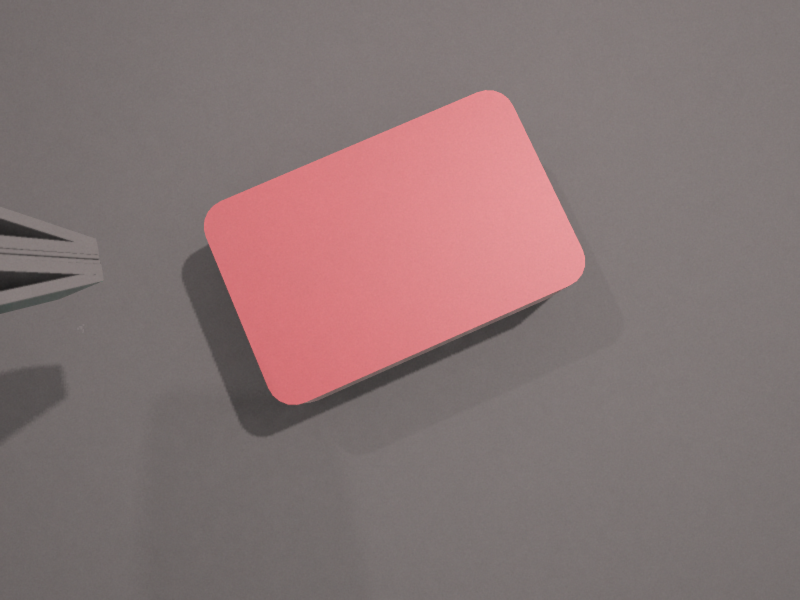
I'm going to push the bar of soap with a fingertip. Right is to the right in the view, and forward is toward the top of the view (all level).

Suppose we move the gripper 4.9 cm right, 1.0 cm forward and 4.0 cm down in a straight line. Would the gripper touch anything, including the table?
Yes.
